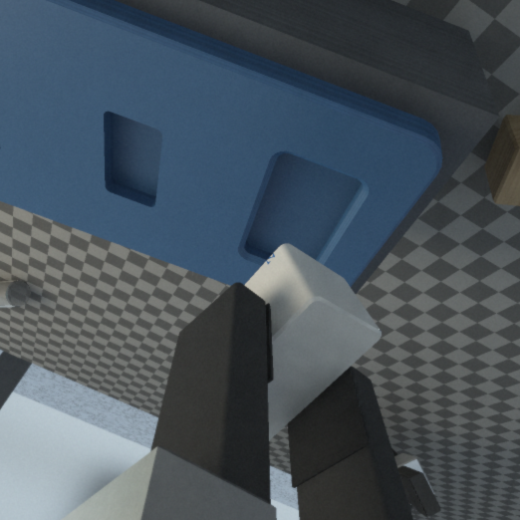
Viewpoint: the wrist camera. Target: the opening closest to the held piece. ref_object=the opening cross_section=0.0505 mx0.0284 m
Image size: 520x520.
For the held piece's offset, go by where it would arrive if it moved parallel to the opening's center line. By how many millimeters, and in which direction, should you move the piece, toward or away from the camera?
2 mm toward the camera
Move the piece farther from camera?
No
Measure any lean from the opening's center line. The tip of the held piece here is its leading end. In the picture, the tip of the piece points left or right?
left
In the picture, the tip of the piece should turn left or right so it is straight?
right
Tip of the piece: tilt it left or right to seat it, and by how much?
Right by 26°
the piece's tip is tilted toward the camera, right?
no
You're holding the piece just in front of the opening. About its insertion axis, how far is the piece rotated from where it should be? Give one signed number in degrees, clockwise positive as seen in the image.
+26°
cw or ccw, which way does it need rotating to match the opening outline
ccw
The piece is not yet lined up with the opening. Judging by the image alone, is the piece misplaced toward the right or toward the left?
Toward the left
